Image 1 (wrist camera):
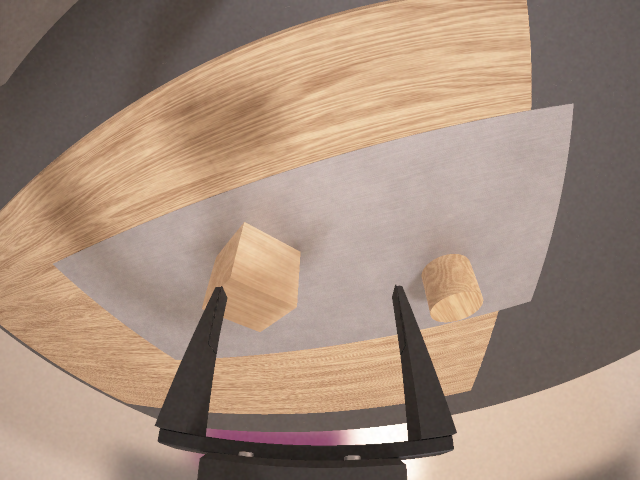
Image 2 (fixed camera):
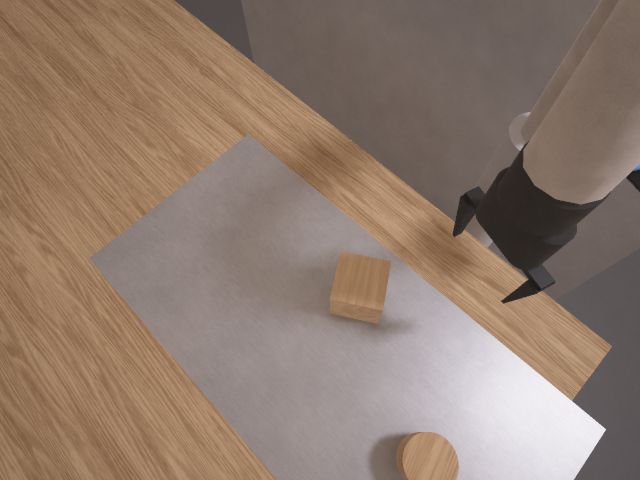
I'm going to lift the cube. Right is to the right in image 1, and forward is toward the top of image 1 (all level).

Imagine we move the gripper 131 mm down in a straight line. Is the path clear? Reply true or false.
false
